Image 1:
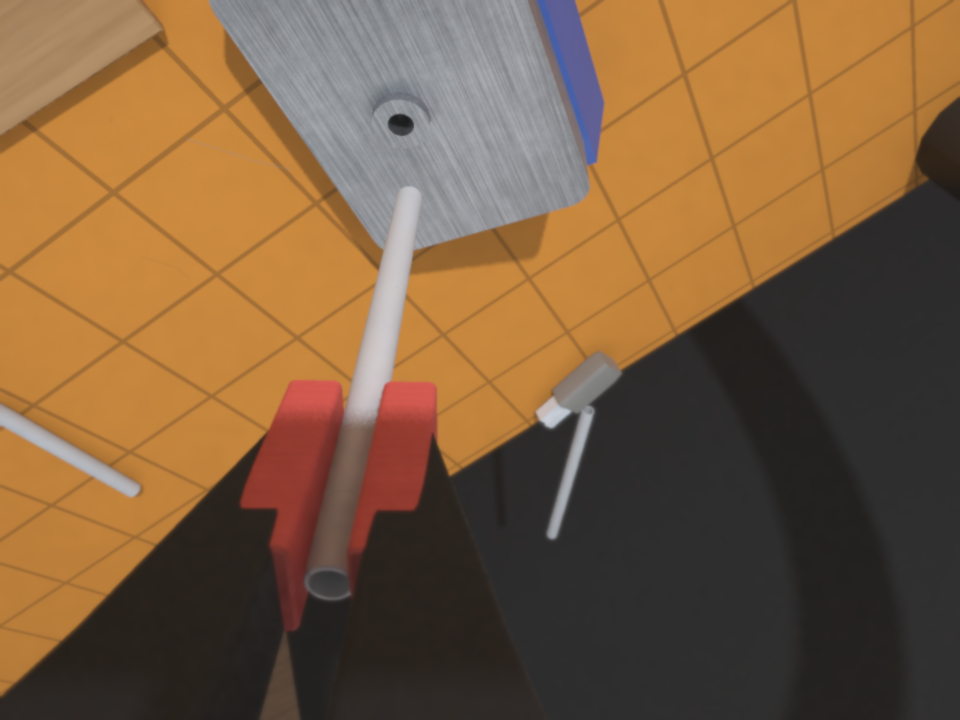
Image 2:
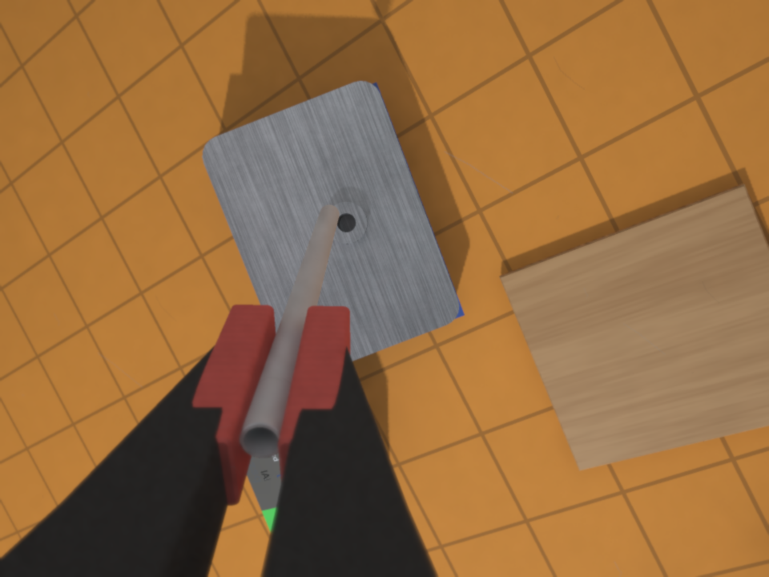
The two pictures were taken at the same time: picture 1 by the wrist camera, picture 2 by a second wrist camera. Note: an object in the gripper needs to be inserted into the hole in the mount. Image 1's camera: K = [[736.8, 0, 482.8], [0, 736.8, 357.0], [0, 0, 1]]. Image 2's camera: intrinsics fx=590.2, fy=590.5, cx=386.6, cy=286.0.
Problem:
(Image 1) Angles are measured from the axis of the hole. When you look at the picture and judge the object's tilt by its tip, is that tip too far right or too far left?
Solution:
The tip is too far right.
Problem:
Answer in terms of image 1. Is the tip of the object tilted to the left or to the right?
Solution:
The tip is tilted to the right.
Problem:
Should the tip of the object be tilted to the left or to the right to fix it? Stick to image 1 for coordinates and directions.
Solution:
The tip should be tilted to the left.
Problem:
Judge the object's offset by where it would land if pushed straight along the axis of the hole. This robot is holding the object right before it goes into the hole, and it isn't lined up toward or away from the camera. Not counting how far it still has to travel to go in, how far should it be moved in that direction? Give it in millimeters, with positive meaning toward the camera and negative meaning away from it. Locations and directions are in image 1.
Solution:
+1 mm
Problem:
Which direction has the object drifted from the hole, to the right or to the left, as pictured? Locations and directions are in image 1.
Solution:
It has drifted to the right.
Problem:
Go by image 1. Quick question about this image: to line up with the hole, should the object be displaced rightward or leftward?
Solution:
It should be displaced leftward.
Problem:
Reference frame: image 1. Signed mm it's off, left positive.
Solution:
-4 mm
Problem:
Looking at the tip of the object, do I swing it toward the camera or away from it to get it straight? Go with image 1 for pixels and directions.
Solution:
Toward
